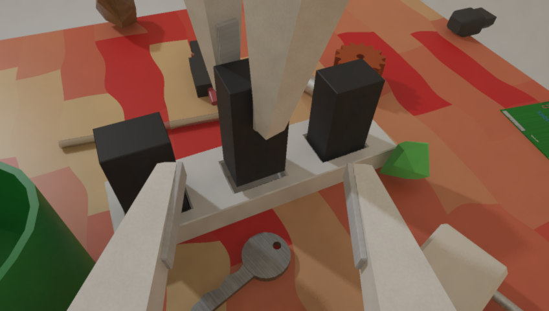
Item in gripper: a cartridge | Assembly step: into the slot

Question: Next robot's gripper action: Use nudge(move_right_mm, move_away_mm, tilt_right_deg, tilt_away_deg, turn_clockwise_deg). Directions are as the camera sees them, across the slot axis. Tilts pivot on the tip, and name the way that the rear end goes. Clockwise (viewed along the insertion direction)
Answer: nudge(-0.6, 0.4, 0, 0, 0)
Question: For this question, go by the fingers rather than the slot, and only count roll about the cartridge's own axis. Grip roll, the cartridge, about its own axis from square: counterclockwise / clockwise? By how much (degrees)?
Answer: 13° clockwise
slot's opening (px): (252, 168)
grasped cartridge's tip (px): (254, 165)
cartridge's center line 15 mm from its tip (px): (253, 145)
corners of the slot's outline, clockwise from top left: (220, 162), (269, 146), (286, 174), (234, 192)
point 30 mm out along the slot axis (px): (251, 125)
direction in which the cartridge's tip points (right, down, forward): [-0.03, 0.66, 0.75]
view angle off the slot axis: 39°
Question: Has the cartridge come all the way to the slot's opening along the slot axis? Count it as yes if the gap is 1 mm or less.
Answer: no
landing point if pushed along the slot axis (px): (254, 168)
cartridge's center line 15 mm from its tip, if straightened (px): (253, 145)
